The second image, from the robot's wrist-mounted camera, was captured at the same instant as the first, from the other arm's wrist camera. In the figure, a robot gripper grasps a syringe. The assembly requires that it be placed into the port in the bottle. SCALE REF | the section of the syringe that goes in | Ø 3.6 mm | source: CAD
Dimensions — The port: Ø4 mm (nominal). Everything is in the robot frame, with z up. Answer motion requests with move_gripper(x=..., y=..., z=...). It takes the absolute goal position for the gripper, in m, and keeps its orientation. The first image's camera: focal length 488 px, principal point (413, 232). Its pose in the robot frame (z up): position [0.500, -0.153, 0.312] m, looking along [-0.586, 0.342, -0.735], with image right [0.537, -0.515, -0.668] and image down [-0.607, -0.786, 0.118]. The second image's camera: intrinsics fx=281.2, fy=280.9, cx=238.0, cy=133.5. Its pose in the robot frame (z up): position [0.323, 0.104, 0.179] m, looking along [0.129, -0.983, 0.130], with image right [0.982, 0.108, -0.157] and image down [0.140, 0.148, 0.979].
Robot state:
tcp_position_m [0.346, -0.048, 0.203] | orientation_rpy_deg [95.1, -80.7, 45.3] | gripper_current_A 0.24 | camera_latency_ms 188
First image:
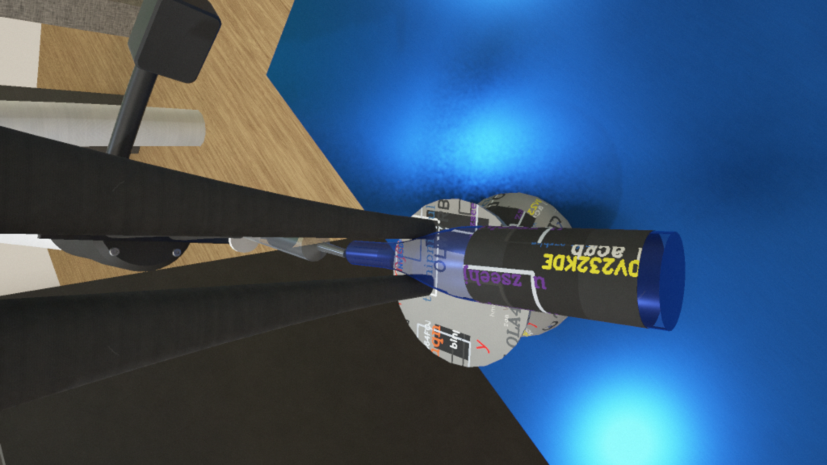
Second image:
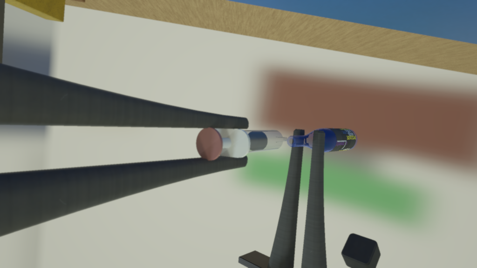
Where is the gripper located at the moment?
[0.346, -0.048, 0.203]
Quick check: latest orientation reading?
[95.1, -80.7, 45.3]
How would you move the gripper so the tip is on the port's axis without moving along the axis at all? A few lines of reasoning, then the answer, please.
Now at [0.346, -0.048, 0.203]
Move by [0.001, 0.001, 0.002]
x: 0.346 + 0.001 = 0.347
y: -0.048 + 0.001 = -0.047
z: 0.203 + 0.002 = 0.205
So: move_gripper(x=0.347, y=-0.047, z=0.205)
